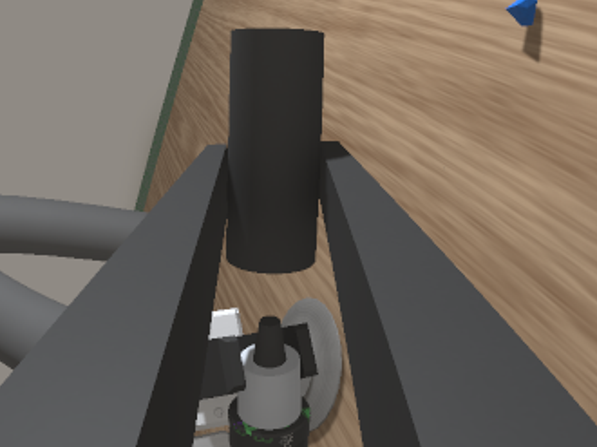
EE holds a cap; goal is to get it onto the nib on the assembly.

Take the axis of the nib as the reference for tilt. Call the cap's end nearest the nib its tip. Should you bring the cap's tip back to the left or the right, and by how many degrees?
The right, 2°

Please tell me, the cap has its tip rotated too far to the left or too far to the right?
Too far to the left.

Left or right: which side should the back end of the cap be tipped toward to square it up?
Left

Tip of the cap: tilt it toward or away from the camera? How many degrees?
Away, 7°

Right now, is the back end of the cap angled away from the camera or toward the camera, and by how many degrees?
Away from the camera, 7 degrees

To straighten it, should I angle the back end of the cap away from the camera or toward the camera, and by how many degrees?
Toward the camera, 7 degrees

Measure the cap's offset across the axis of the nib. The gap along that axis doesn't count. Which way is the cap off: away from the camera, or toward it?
away

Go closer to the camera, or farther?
Closer.
